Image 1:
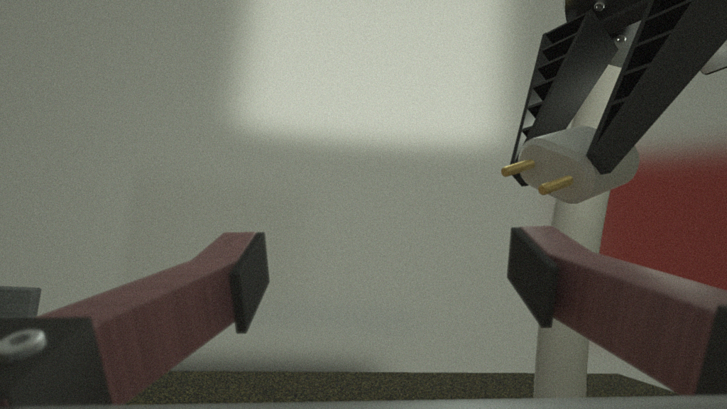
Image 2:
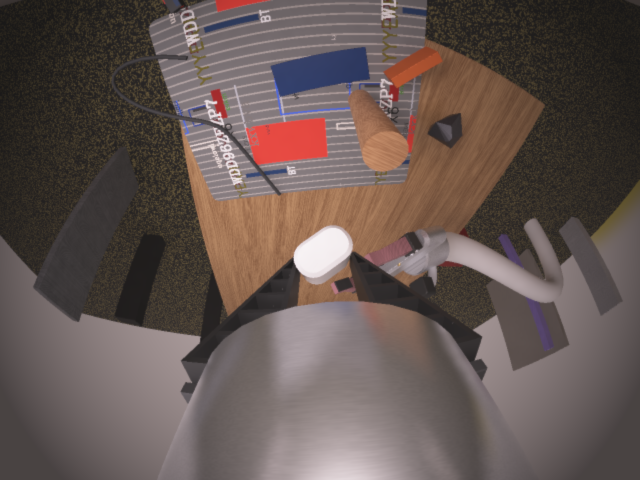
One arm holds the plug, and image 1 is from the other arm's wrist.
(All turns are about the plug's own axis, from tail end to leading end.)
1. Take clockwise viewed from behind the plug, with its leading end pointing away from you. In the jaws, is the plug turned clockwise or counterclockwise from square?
Counterclockwise

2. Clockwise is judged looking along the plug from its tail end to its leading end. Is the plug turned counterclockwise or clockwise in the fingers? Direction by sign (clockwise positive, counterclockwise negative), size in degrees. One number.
-31

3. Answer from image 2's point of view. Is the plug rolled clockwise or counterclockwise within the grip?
Counterclockwise

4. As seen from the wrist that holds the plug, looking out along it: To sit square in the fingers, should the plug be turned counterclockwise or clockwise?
Clockwise
